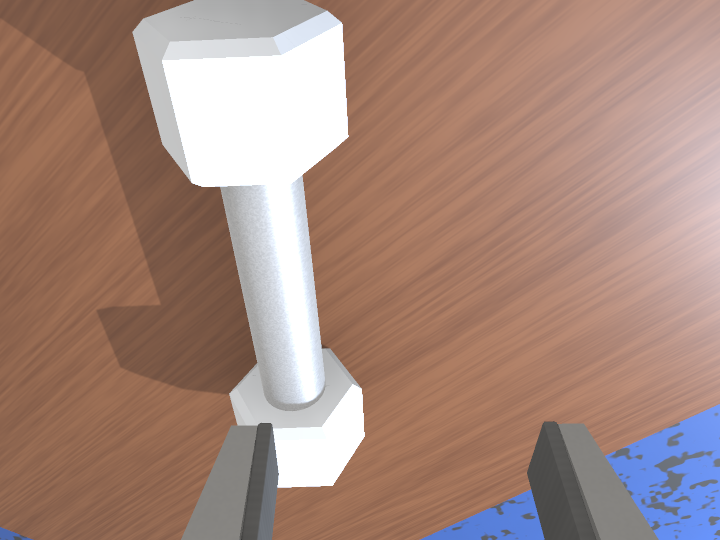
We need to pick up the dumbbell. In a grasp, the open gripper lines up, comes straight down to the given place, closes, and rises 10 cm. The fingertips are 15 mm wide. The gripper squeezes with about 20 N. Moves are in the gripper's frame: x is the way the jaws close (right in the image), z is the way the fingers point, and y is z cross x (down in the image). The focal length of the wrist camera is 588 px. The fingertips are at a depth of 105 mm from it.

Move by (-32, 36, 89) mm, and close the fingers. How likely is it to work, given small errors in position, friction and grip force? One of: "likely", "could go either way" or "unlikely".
likely
